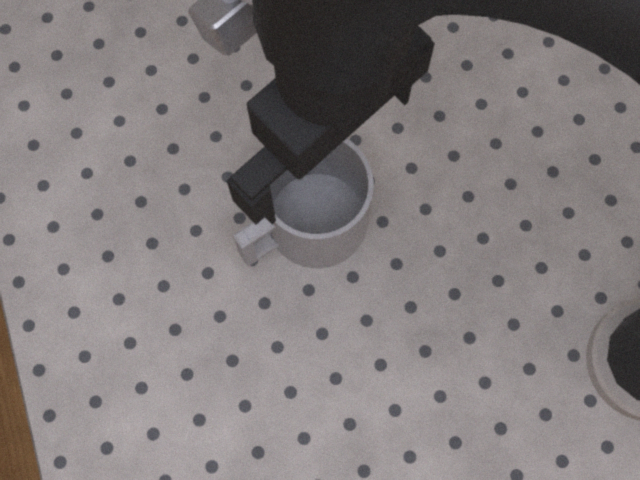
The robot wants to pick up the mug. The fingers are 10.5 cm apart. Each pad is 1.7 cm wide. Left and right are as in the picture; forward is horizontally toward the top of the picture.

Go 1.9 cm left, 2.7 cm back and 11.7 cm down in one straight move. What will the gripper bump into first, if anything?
The mug
